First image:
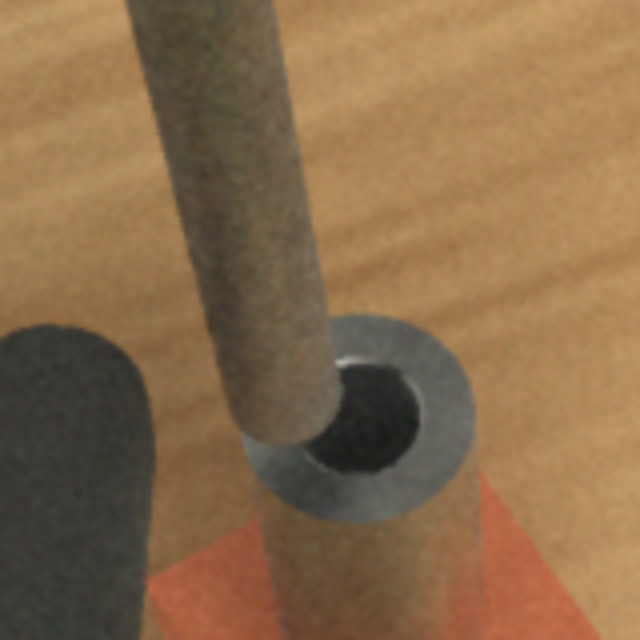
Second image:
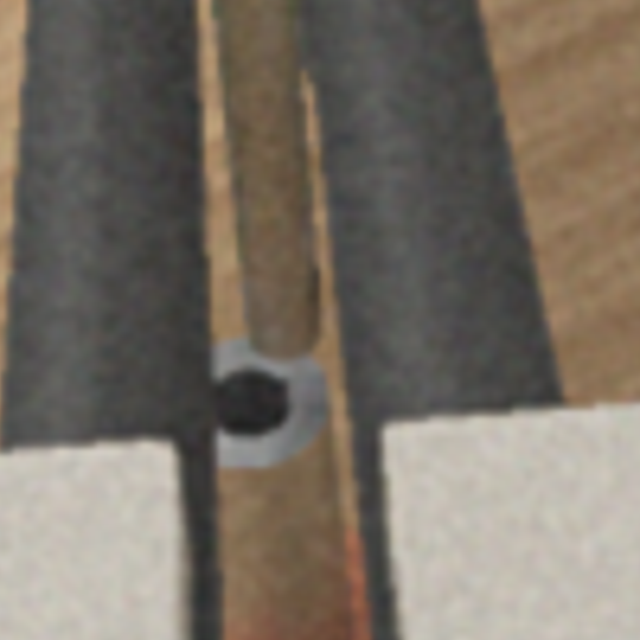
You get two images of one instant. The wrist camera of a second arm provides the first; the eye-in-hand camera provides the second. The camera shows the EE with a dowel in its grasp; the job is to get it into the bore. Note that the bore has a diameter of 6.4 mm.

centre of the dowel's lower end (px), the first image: (284, 394)
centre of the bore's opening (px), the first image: (357, 416)
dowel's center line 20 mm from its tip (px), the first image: (237, 174)
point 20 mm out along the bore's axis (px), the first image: (332, 209)
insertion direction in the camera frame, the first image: [0.05, 0.50, 0.86]
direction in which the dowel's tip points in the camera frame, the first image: [0.07, 0.50, 0.86]
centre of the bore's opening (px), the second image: (249, 400)
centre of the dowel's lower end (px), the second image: (284, 331)
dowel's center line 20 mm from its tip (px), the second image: (266, 128)
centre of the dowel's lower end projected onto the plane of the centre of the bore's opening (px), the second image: (290, 378)
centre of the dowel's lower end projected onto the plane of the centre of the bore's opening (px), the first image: (292, 441)

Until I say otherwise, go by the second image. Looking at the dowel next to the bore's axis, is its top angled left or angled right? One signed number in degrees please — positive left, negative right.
-1.2

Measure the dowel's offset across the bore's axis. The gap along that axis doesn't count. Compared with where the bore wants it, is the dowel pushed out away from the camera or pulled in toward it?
Pushed out

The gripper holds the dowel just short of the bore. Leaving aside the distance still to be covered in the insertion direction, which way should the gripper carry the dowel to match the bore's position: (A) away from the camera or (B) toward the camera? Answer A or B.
B

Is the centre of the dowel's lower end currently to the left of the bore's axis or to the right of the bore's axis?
right

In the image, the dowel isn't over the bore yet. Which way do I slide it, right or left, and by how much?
Left, 3.3 mm

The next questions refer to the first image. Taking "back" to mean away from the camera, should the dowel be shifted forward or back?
back

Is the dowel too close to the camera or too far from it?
Too close

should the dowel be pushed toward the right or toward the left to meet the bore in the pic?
toward the right

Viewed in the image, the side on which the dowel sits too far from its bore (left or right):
Left
